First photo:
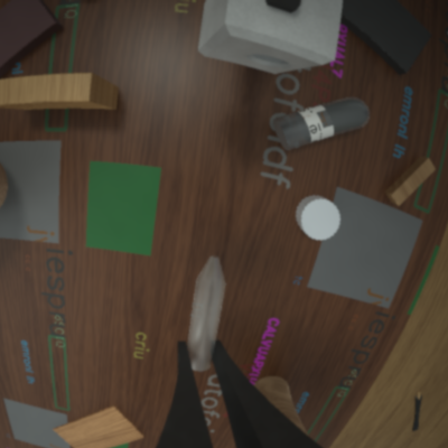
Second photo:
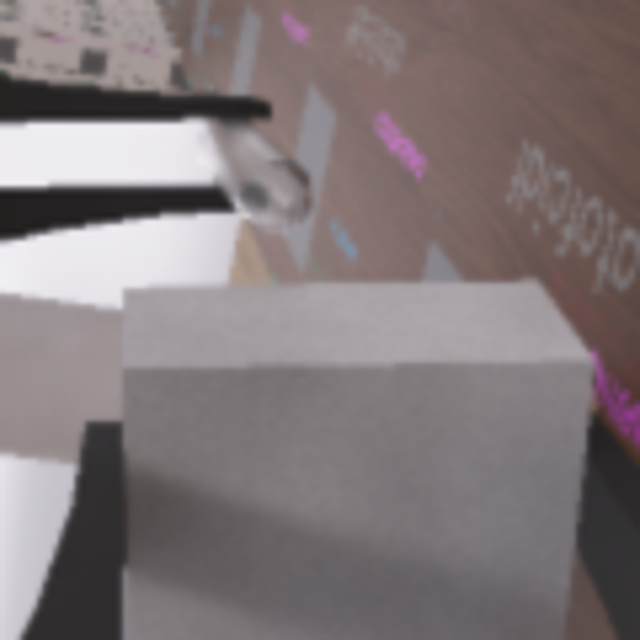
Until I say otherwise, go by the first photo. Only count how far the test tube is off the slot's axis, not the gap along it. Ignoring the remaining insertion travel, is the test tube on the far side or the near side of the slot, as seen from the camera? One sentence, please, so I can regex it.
It is on the far side.
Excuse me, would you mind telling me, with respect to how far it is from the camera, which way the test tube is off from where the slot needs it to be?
Too far from the camera
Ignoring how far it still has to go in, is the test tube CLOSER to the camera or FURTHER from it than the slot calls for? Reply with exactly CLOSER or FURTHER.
FURTHER
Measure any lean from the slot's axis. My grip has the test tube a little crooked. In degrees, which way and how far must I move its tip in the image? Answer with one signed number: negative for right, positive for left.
-5°
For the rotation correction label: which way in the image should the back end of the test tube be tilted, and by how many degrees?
Left, 5°
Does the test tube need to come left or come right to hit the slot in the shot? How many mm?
Right, 5 mm
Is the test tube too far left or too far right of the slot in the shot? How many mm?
Left, 5 mm
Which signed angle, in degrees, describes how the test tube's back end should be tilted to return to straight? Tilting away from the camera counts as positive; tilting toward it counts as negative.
+7°
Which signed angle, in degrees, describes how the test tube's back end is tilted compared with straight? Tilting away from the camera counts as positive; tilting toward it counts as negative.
-7°
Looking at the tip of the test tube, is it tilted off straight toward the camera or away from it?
Away
